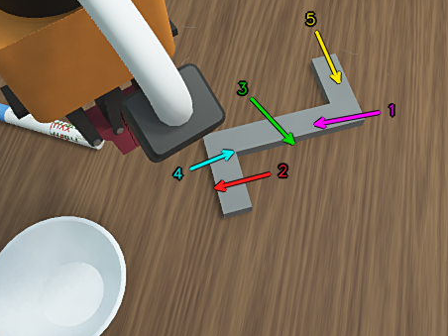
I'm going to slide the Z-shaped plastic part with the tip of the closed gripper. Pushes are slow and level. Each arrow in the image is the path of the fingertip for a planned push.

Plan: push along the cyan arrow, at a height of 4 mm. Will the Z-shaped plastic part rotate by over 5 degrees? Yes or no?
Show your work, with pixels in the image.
The push goes from (191, 168) to (232, 152).
In the image, it goes mostly right.
The center of mass is at (283, 130).
The push's line passes through the center of mass.
Pushing right, through the center of mass, slides it with almost no turn.
Answer: No
